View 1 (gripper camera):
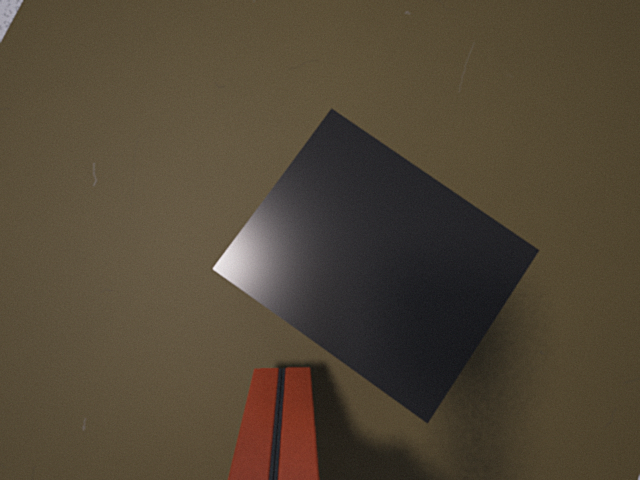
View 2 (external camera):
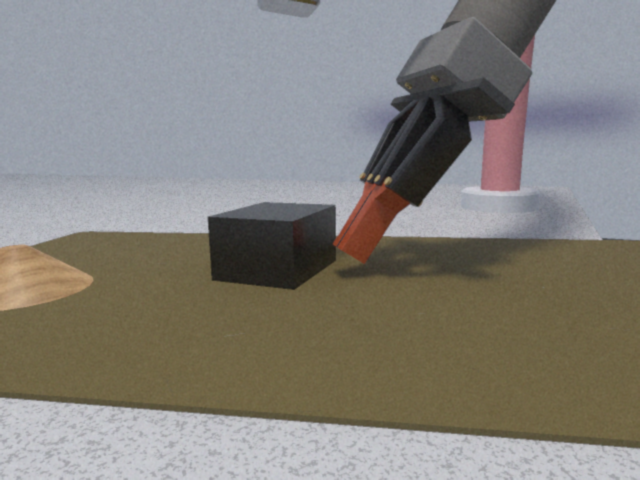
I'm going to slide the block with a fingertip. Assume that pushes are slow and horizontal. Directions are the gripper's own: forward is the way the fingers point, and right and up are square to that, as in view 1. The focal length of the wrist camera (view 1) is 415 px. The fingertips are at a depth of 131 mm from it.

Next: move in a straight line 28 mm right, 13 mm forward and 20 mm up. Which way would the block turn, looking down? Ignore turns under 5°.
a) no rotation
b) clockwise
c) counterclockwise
c

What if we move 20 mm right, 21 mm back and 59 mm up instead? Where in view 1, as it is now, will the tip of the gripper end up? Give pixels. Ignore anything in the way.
[360, 261]

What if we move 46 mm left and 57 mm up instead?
[90, 227]

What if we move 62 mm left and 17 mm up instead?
[68, 350]

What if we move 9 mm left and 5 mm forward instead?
[256, 377]

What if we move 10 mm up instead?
[282, 364]
